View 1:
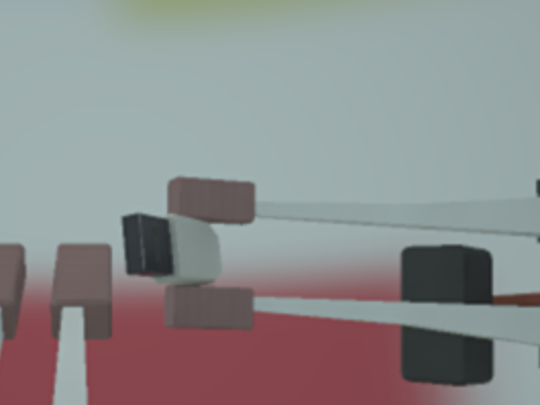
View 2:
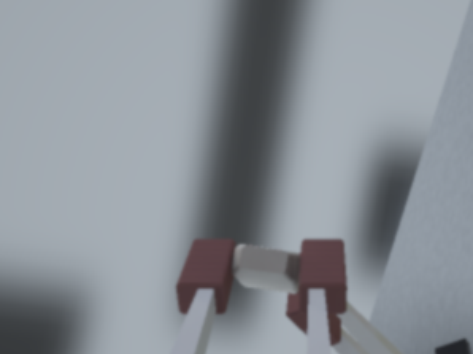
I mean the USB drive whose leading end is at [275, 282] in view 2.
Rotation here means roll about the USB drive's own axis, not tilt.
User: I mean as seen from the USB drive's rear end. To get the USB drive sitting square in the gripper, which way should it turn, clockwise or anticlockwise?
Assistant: anticlockwise
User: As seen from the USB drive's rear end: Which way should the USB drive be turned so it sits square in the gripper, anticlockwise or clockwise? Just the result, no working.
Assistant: anticlockwise
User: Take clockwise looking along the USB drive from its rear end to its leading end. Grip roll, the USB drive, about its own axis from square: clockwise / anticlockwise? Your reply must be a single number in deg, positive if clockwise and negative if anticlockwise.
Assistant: 8
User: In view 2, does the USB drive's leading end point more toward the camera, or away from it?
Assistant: away
